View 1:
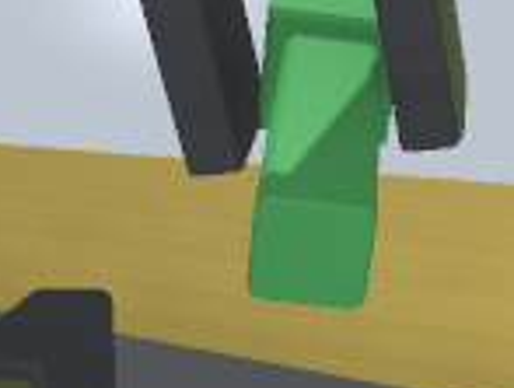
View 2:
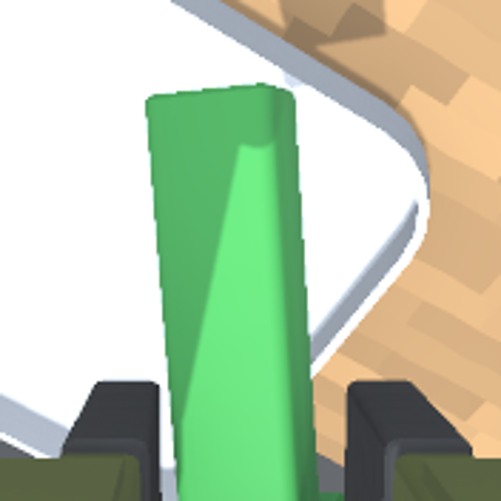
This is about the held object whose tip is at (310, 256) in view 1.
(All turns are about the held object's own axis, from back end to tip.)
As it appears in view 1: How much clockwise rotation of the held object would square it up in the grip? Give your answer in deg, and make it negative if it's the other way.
-17.8
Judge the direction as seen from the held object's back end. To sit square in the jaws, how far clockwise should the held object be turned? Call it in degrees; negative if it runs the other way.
17.8
